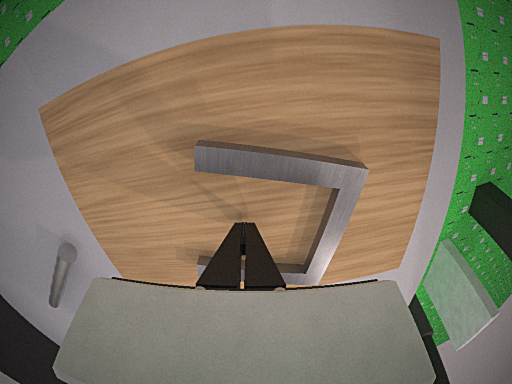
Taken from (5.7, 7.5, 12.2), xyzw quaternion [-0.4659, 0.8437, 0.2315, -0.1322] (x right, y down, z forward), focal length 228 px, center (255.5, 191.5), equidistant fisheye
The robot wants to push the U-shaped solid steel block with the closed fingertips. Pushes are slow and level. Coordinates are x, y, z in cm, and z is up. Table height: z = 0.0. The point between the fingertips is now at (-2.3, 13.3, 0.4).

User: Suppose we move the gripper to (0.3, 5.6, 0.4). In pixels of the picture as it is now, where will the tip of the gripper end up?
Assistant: (334, 137)

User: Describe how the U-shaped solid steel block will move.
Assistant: It slides, and turns clockwise by about 15° (seen from above).
